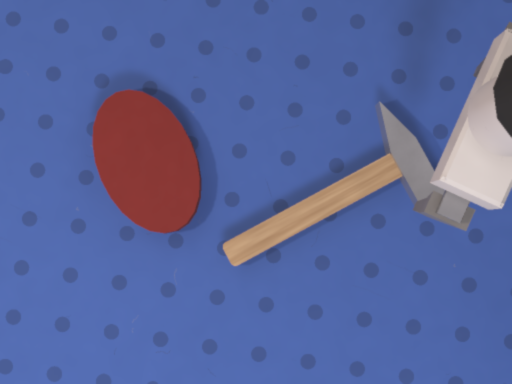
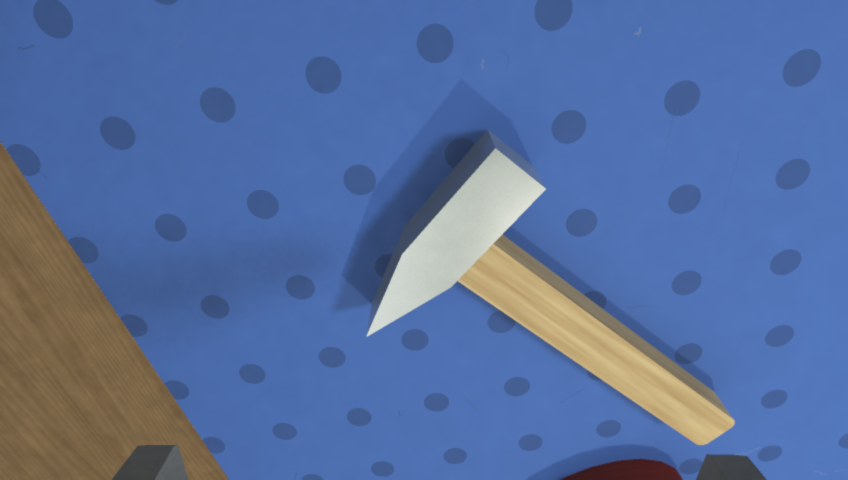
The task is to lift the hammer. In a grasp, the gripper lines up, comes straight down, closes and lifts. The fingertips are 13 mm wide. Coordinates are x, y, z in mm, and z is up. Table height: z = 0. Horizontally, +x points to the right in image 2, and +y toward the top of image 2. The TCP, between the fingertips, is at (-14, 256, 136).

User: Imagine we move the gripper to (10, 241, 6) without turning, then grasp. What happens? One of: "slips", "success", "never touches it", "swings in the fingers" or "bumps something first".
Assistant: success
